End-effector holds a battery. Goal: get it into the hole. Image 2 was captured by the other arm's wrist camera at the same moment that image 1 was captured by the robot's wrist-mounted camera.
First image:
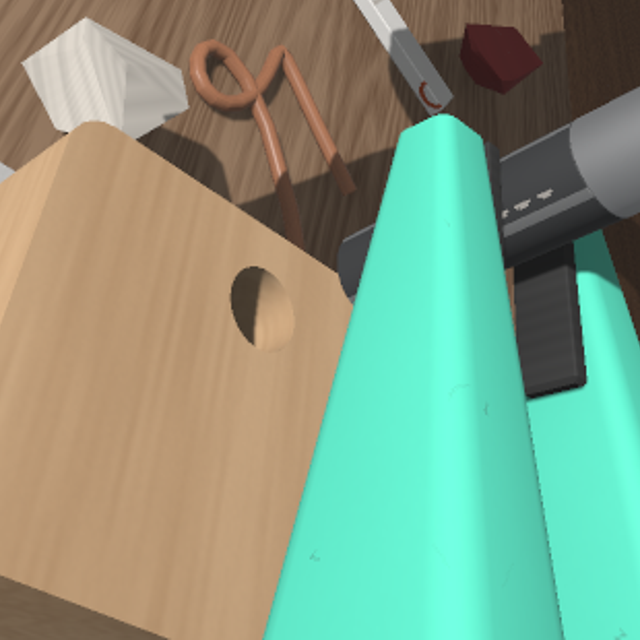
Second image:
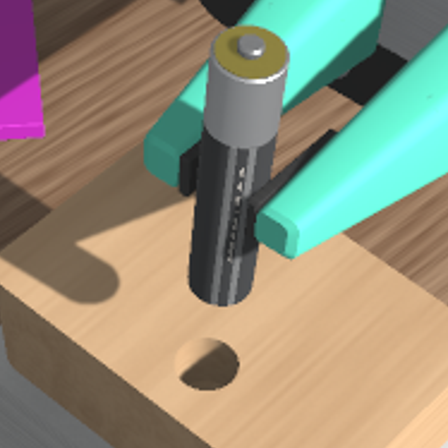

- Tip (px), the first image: [367, 278]
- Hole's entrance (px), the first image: [263, 308]
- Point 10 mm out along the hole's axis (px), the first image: [318, 282]
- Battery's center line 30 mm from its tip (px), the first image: [579, 177]
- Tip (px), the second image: [220, 281]
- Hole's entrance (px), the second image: [206, 364]
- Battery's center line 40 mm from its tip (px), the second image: [247, 76]
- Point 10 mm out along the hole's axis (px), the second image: [208, 325]
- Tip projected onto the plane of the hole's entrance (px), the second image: [216, 354]
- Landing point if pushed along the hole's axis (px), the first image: [261, 327]
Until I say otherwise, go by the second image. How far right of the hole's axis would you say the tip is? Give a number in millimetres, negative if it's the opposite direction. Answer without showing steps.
1.6
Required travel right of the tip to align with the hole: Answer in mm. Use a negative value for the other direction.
-1.6
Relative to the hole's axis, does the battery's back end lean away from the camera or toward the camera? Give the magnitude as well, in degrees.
0°
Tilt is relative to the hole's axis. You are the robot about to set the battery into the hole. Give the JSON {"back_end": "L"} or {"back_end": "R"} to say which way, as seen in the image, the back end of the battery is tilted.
{"back_end": "R"}
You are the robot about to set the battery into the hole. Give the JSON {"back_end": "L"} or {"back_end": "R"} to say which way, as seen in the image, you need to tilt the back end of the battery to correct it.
{"back_end": "L"}
